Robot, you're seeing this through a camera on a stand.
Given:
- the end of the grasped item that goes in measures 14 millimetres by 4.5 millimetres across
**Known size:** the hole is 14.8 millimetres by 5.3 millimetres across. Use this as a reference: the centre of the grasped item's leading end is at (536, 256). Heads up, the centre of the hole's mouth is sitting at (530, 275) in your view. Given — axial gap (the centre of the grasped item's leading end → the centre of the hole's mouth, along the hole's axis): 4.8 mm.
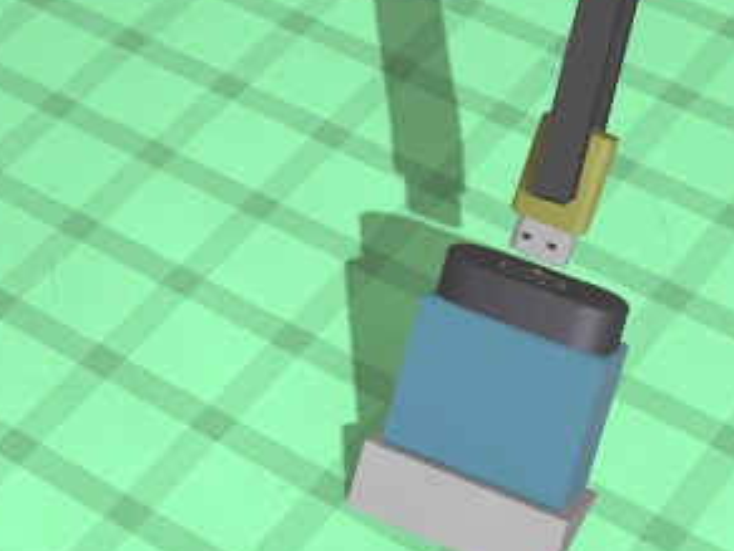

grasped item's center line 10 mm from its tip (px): (549, 217)
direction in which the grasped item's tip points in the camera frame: [-0.26, 0.93, 0.25]
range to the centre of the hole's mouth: 58.8 cm
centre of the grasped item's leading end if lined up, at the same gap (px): (536, 256)
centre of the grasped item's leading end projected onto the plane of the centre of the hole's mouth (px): (530, 275)
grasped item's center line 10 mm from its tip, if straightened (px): (547, 216)
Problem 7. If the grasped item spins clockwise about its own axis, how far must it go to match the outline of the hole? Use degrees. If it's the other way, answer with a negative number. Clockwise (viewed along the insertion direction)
0.0
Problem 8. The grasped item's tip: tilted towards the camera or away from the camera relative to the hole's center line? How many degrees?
away, 0.7°
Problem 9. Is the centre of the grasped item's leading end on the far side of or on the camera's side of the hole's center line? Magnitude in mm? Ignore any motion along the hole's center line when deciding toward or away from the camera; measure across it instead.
Unclear from this view: probably between 6.0 mm to the camera's side and 4.0 mm to the far side. I'd look again from closer, or from another side.
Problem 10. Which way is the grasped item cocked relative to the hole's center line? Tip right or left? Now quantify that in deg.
left, 2.3°
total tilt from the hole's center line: 2.4°
